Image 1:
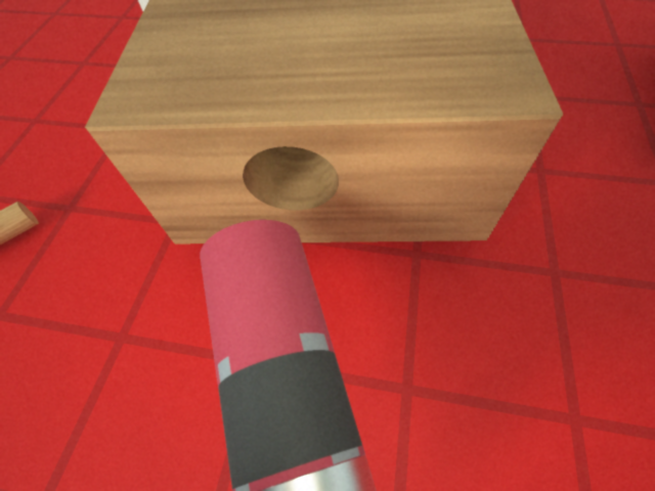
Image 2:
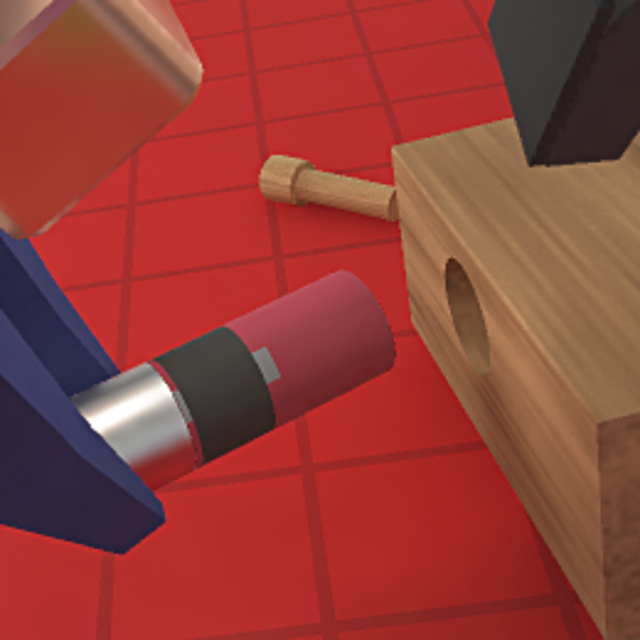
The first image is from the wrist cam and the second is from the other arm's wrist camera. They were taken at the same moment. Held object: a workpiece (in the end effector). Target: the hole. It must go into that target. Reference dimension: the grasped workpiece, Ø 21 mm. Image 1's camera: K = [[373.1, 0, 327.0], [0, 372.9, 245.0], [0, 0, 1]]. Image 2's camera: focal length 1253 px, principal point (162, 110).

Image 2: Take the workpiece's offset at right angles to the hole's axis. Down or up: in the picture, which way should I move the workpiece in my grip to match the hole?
down
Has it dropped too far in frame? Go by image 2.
No
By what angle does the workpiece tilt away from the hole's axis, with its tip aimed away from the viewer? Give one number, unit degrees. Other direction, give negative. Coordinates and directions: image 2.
13
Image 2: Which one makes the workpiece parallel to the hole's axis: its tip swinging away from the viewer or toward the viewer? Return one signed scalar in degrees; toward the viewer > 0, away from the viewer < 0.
13
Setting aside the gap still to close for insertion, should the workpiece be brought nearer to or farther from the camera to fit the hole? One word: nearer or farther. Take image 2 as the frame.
nearer
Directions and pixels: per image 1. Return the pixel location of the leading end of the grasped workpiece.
(251, 248)
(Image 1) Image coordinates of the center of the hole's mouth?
(291, 181)
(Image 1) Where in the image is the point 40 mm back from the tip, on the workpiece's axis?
(297, 456)
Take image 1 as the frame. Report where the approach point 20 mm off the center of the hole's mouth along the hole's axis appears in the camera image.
(284, 256)
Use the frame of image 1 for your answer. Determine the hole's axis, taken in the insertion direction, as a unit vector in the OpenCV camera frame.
[0.02, -0.86, 0.51]
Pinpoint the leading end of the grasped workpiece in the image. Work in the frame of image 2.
(364, 320)
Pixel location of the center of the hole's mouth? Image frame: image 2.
(466, 316)
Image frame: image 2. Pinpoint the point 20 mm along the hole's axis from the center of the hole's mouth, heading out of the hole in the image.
(363, 341)
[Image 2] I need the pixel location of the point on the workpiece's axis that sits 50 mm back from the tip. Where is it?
(132, 434)
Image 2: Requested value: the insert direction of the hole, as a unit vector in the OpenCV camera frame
[0.97, -0.23, 0.06]
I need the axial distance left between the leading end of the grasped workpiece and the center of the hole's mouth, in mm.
17.7 mm
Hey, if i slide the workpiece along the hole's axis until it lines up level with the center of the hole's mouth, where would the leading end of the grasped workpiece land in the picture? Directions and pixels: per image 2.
(452, 298)
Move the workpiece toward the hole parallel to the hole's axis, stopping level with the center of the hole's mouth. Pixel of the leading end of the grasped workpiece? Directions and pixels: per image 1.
(260, 184)
